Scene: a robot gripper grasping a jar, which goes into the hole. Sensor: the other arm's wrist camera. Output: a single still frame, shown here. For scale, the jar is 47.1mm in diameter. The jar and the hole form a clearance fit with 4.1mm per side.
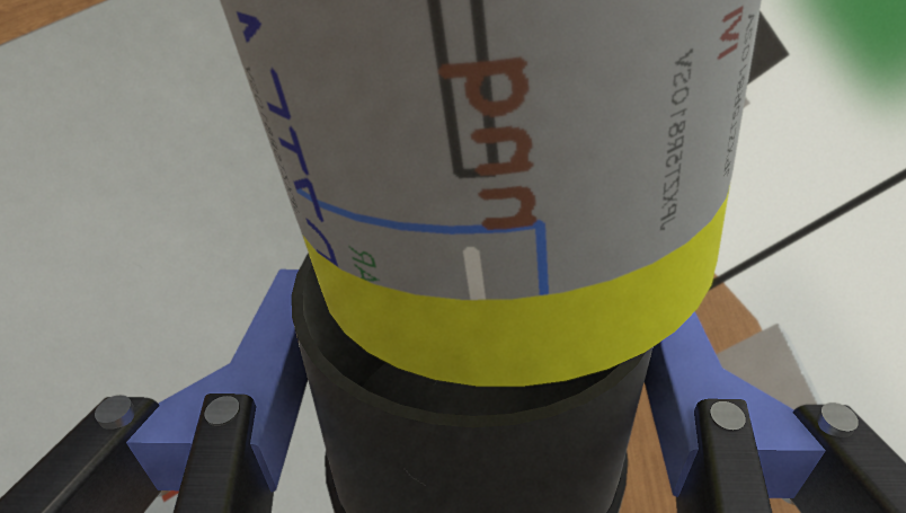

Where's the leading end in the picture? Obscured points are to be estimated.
x=513, y=247
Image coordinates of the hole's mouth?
x=476, y=275
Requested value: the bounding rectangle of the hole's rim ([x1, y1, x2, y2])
[303, 186, 648, 414]
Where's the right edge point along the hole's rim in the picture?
x=646, y=278
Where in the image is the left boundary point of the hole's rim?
x=308, y=271
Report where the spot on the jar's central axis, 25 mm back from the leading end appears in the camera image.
x=495, y=48
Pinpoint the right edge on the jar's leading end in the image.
x=690, y=235
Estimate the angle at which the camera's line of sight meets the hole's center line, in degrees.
49.8 deg
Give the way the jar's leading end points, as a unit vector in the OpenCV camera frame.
[0.11, 0.80, 0.59]
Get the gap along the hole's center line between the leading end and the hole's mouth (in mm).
18.0 mm
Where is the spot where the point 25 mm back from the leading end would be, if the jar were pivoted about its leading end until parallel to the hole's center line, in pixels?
x=522, y=47
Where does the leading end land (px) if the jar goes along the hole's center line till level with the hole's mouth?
x=508, y=347
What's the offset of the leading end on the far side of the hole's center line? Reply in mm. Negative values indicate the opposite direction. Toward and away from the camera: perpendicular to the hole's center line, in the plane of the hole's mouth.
-15.8
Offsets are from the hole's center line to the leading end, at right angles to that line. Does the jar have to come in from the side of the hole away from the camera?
No
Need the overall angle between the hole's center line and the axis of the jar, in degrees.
6.2 deg
